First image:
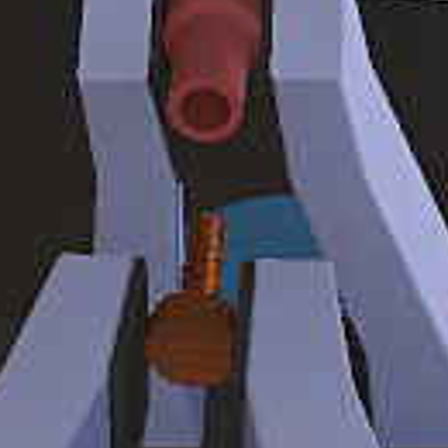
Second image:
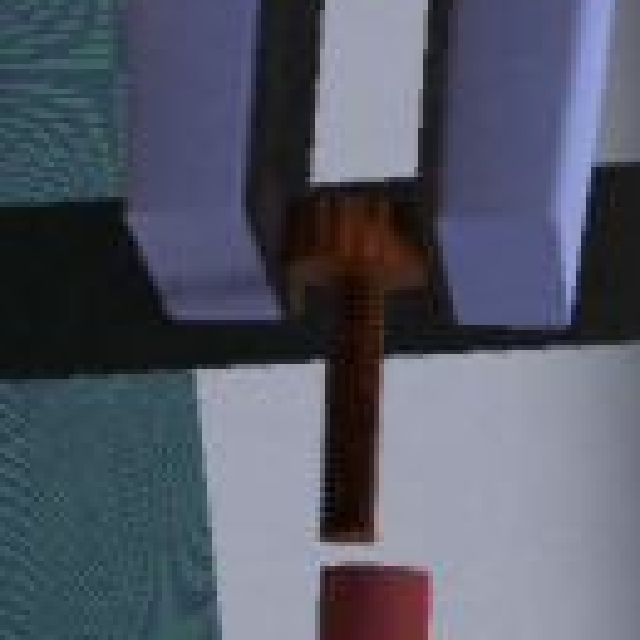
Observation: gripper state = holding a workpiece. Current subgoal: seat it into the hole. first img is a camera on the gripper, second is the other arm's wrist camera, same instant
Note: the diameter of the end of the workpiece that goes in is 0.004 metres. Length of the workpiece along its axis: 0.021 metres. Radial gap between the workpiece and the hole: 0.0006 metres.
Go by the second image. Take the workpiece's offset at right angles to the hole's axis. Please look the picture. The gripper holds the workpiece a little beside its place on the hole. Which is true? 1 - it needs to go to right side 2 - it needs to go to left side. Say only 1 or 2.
1
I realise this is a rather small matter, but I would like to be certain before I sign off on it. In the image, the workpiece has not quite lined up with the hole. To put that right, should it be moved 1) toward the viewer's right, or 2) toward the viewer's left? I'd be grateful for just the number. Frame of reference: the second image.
1
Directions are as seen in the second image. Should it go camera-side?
No.
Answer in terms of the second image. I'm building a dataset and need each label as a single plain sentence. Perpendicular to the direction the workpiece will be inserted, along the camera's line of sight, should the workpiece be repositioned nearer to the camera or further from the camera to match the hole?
It should be repositioned further from the camera.
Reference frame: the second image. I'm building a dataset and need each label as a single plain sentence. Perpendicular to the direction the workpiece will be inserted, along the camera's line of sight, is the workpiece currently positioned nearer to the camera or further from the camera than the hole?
It is positioned nearer to the camera.
